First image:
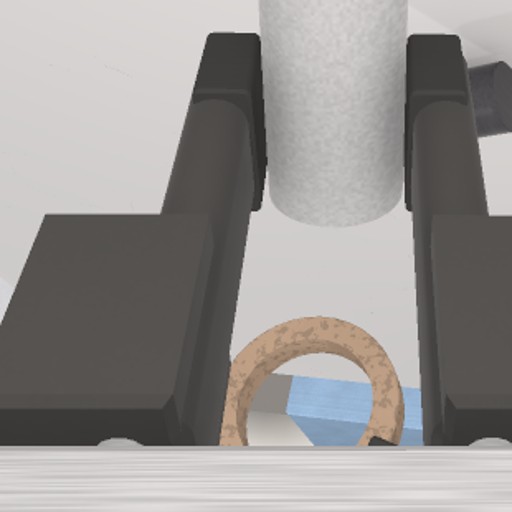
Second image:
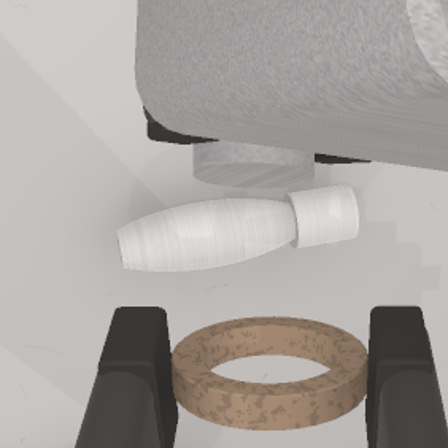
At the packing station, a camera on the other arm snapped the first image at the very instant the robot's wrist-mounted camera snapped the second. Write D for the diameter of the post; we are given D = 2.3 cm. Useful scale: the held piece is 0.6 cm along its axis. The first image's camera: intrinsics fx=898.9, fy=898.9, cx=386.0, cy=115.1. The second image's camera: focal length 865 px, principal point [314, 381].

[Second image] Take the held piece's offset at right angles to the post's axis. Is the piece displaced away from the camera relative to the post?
No
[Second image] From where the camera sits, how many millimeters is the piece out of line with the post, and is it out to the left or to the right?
2.9 mm, to the right
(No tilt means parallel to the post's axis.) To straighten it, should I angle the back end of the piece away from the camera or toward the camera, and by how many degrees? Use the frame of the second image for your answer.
Toward the camera, 24 degrees
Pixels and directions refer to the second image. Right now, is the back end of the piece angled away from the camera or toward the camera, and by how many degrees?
Away from the camera, 24 degrees
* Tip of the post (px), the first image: [336, 188]
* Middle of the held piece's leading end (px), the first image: [303, 404]
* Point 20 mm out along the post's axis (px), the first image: [337, 279]
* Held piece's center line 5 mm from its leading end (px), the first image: [310, 414]
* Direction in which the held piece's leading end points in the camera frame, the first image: [-0.18, -0.63, -0.76]
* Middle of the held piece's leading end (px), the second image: [270, 352]
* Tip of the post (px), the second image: [254, 176]
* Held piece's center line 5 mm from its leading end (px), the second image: [270, 378]
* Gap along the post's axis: 33.5 mm
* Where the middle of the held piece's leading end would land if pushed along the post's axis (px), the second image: [270, 154]
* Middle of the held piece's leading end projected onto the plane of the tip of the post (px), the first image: [297, 248]
